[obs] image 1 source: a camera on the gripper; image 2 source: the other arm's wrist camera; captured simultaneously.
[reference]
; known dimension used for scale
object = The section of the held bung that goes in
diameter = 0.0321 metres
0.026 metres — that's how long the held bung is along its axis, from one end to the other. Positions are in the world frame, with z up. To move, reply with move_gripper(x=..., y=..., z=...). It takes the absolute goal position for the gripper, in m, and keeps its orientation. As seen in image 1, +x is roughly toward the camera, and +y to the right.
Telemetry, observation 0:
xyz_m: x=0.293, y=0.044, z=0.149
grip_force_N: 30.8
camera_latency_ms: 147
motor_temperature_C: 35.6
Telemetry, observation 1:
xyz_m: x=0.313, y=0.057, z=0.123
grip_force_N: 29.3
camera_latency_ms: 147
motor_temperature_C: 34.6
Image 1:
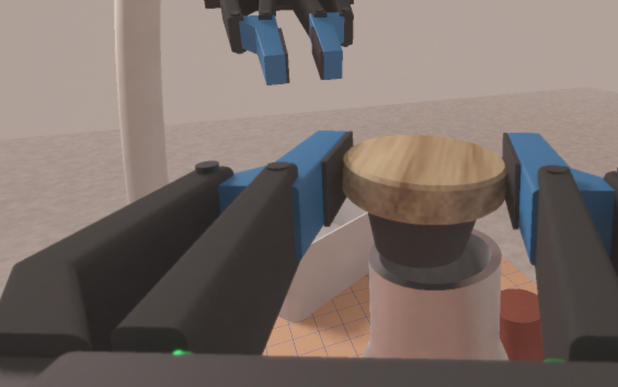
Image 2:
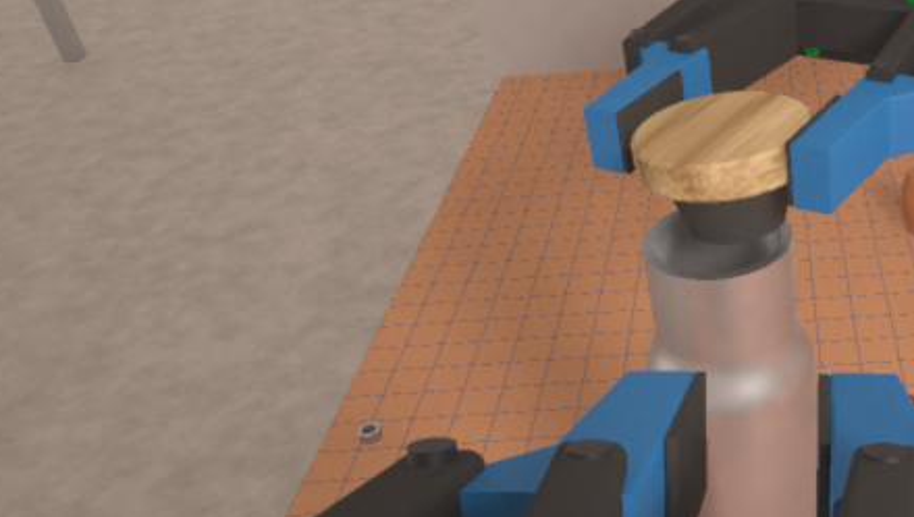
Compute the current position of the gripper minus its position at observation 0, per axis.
x=0.020, y=0.013, z=-0.026
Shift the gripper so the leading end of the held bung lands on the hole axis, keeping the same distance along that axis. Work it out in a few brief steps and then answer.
Now at x=0.313, y=0.057, z=0.123
Move by x=-0.004, y=0.004, z=0.000
x: 0.313 - 0.004 = 0.309
y: 0.057 + 0.004 = 0.061
z: 0.123 + 0.000 = 0.123
Final answer: move_gripper(x=0.309, y=0.061, z=0.123)
